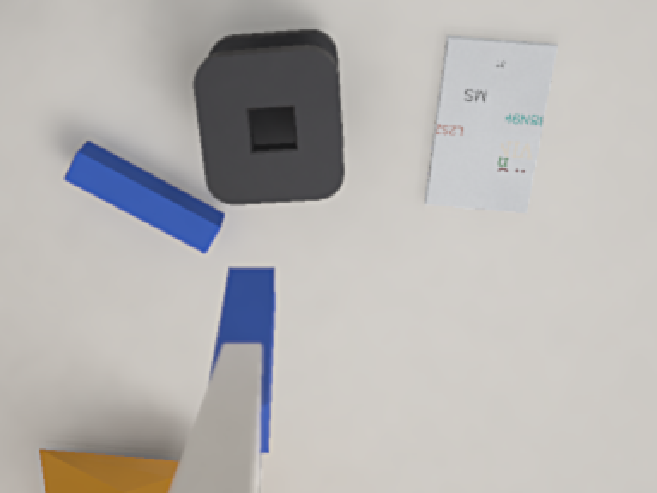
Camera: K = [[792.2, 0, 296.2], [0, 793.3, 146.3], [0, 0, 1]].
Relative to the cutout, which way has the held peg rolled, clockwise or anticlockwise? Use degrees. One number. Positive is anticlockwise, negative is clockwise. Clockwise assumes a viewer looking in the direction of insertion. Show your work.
Across its leading end, its midline runs from (231, 287) to (273, 287)
Matched to the cutout, that would run from (231, 288) to (273, 285)
So it's rolled about 5° clockwise
Final answer: -5
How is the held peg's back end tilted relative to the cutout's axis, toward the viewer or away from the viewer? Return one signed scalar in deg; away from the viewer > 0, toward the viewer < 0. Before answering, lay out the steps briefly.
Leading end at (252, 287)
10 mm back along its center line: (249, 314)
If it were straight, that would be at (247, 314)
The difference has a component of 0.7 px toward the viewer
At about 4.88 px/mm, that's 0.7 / 4.88 = 0.1 mm
Its back end leans asin(0.1 / 10) = 1° that way, so its leading end points away from the viewer
Final answer: -1
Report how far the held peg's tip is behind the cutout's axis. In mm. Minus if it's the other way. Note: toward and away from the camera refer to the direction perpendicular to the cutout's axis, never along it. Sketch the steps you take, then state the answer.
Leading end at (252, 287), cutout at (272, 129)
Gap along the axis ≈ 35.2 mm
Pushed straight in, it lands at (267, 211)
Its miss has a component of 81.1 px away from the viewer
Scale that way ≈ 4.09 px/mm
Offset = 81.1 / 4.09 = 19.8 mm
Final answer: 19.8
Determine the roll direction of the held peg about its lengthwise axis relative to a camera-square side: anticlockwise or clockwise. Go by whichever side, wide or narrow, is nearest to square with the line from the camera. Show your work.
Across its leading end, its midline runs from (231, 287) to (273, 287)
Square to the camera, that would run from (231, 284) to (273, 289)
So it's rolled about 6° anticlockwise
Final answer: Anticlockwise
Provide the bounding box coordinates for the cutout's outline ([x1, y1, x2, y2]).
[247, 106, 296, 152]
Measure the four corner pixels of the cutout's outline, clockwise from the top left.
(247, 109), (292, 106), (296, 149), (252, 152)
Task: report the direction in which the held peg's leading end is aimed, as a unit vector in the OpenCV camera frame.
[0.00, -0.33, 0.95]
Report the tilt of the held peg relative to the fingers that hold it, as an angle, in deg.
0°
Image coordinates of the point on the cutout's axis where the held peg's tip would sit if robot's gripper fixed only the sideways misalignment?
(257, 189)
